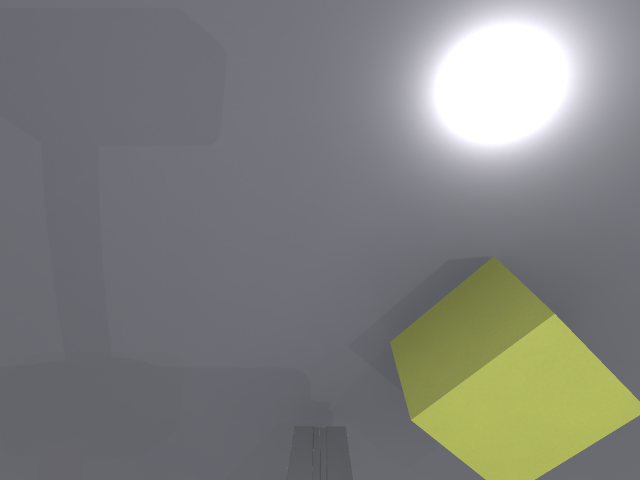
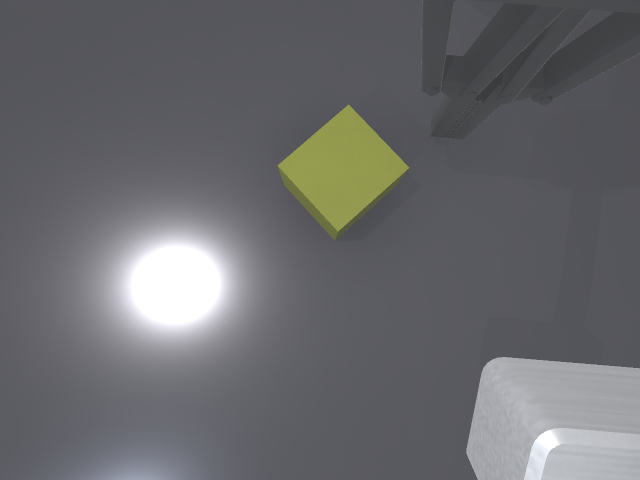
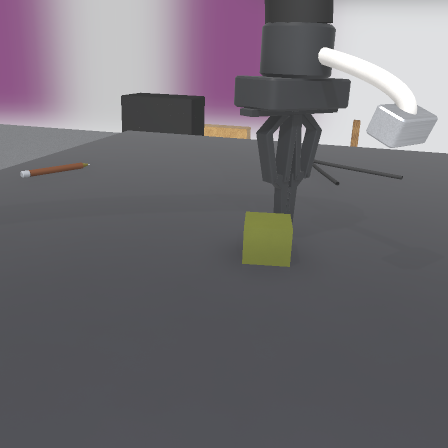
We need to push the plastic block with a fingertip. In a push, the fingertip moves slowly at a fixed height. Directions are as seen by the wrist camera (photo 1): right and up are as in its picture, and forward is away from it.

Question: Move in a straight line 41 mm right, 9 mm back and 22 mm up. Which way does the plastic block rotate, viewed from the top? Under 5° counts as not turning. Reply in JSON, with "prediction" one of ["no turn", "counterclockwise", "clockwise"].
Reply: {"prediction": "no turn"}

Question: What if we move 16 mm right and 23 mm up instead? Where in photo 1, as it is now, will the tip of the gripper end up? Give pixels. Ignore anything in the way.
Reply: [367, 370]
